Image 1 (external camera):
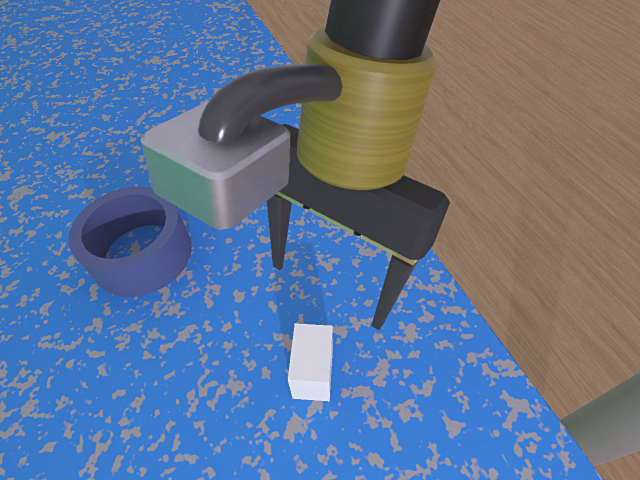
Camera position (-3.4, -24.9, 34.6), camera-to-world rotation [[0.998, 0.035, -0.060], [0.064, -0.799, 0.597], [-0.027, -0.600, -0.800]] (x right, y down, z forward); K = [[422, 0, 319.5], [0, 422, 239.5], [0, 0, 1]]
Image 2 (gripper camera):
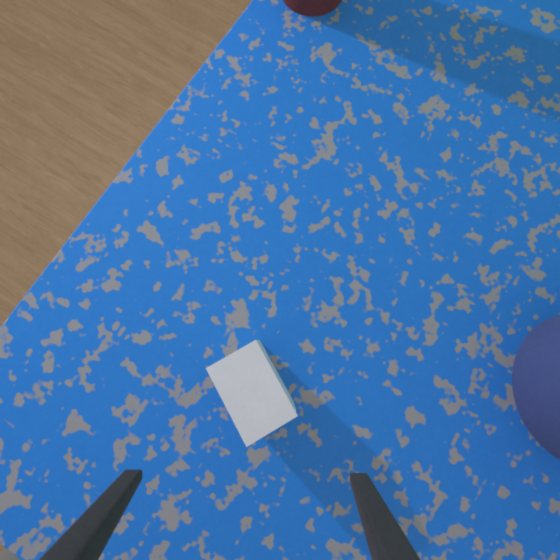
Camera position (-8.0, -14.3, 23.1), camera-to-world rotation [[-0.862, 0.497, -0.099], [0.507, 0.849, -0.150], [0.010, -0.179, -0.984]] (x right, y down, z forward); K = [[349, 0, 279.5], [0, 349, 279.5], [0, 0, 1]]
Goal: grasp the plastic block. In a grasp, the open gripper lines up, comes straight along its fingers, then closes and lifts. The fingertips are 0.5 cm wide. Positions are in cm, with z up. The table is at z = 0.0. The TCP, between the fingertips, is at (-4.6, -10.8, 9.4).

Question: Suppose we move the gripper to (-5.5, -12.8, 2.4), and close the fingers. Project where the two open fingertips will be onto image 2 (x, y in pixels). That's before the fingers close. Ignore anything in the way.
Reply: (185, 387) and (317, 389)

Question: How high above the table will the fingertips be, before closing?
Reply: 2.4 cm

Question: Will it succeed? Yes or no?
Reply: Yes

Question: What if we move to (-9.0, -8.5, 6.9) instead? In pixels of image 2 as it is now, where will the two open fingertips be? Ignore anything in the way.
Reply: (276, 445) and (448, 448)

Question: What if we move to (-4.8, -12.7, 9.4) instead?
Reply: (123, 424) and (326, 427)
